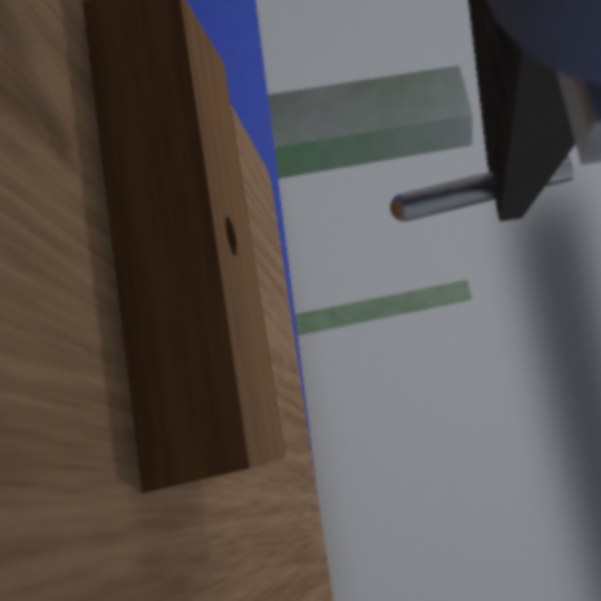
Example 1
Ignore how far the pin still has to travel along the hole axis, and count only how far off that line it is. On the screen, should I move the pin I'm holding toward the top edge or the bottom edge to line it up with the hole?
top
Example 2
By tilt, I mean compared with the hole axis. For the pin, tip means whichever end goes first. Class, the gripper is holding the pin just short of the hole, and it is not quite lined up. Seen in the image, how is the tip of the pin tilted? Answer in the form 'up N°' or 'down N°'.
down 4°
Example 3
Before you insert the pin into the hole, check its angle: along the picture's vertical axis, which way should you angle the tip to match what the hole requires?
Up
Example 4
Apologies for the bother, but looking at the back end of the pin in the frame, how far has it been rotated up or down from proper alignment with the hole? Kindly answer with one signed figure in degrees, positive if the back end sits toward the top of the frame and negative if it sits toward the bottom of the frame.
+4°
